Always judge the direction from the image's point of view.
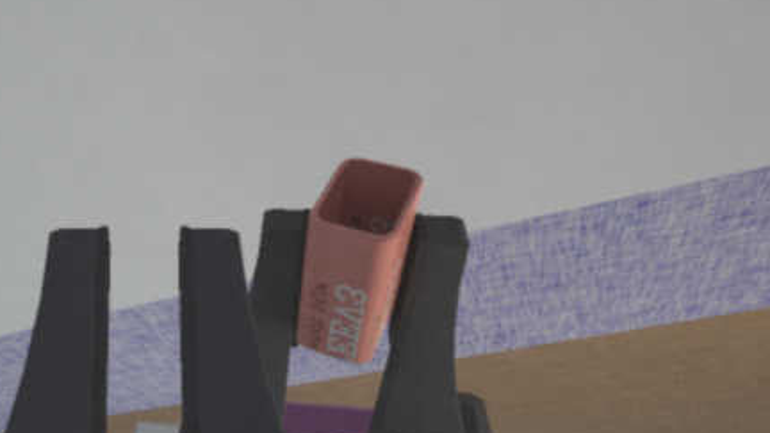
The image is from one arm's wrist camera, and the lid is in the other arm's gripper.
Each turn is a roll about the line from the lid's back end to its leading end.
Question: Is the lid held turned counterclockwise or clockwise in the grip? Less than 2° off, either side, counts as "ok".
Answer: Clockwise
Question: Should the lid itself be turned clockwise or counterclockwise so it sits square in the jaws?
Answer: Counterclockwise
